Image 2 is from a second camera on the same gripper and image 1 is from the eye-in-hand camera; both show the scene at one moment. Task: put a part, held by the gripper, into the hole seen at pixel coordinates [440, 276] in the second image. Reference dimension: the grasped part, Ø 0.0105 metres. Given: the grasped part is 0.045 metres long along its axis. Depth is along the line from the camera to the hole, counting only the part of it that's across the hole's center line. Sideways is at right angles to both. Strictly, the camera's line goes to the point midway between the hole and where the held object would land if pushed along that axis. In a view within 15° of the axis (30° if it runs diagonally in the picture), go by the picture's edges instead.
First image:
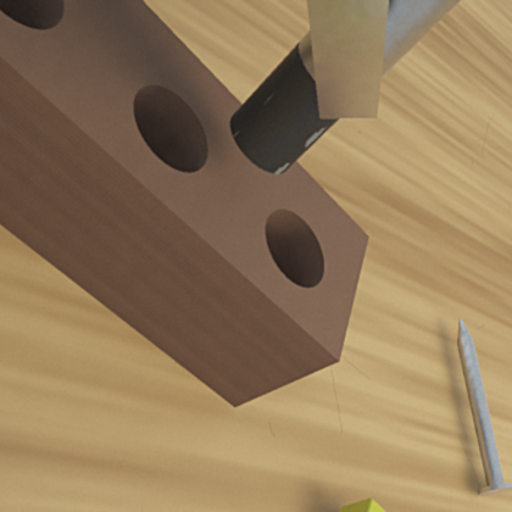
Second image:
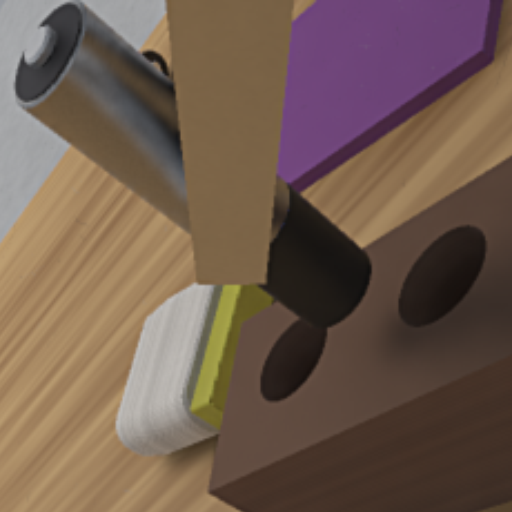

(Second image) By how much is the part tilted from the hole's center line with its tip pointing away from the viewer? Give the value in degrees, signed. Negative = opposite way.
9.9
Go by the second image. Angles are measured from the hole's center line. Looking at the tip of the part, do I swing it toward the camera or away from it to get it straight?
Toward
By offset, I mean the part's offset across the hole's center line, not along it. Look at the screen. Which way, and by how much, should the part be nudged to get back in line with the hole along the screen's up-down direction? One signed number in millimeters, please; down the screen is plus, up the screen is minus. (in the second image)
-8.3 mm
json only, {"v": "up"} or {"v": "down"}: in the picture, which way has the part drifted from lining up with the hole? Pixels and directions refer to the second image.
{"v": "down"}
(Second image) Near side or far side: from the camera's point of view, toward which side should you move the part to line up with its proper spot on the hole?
Near side
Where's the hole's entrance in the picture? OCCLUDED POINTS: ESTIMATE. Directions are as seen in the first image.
(172, 128)
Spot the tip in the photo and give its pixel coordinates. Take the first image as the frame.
(258, 144)
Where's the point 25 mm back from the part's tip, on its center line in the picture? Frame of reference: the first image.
(380, 18)
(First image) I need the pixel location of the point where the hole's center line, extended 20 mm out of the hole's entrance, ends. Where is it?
(272, 52)
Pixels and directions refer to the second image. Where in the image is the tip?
(337, 289)
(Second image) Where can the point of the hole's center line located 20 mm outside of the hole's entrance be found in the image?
(320, 174)
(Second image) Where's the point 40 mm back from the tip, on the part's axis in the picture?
(79, 79)
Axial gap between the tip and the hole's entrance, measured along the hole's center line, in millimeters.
7.3 mm
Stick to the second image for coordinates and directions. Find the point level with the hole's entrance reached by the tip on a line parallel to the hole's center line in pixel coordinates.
(379, 321)
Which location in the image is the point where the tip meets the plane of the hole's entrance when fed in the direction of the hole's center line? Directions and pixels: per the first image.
(224, 168)
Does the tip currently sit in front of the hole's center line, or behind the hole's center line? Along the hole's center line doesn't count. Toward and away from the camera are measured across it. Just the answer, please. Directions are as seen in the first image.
behind
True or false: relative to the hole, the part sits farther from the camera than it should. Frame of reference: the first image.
True
